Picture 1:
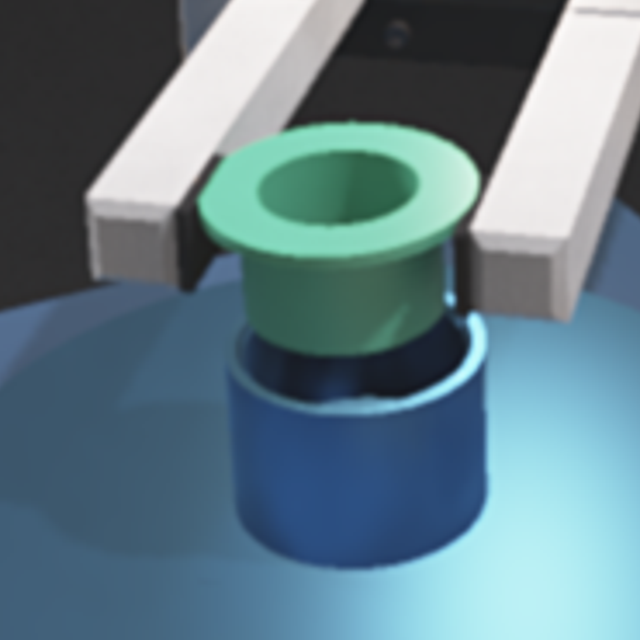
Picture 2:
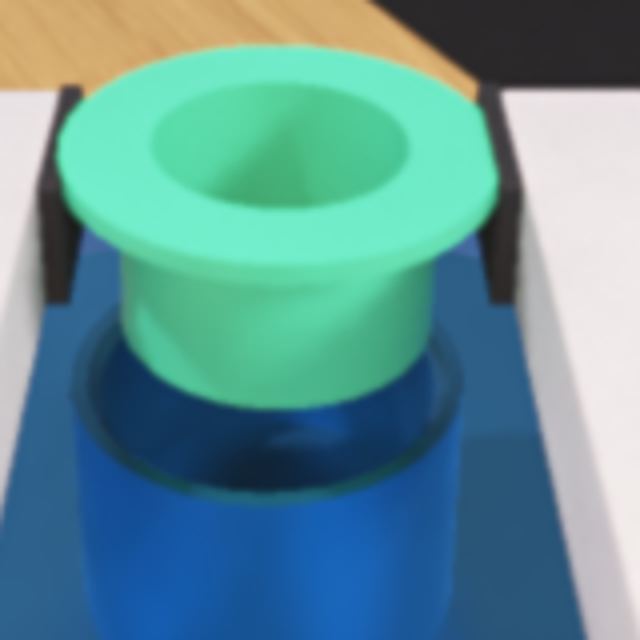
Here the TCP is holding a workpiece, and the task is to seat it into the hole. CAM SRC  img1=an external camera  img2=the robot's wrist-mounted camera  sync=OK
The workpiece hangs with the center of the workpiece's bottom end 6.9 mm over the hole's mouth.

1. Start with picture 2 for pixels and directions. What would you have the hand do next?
It's lined up and straight, so guide it straight in.
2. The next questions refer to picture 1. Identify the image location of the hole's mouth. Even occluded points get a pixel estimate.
(354, 342)
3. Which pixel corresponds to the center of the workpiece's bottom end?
(345, 300)
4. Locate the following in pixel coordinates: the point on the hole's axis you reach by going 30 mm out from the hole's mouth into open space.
(345, 157)
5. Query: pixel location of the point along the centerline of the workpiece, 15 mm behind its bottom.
(339, 208)
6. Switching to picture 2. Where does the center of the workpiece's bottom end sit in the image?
(277, 309)
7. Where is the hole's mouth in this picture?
(267, 369)
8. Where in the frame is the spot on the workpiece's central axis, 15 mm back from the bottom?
(279, 174)
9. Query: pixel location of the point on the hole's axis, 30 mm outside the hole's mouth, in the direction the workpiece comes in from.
(266, 97)
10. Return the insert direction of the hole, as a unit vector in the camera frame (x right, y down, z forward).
[0.00, 0.90, 0.44]
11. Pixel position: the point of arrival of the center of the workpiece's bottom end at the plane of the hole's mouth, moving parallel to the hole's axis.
(277, 367)
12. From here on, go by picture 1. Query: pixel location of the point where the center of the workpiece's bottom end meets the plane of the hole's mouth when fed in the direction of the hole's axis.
(347, 342)
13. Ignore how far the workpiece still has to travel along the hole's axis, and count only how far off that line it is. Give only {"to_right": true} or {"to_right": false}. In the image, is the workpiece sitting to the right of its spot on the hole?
{"to_right": false}
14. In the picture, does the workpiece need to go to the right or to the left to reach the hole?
It needs to go to the right.
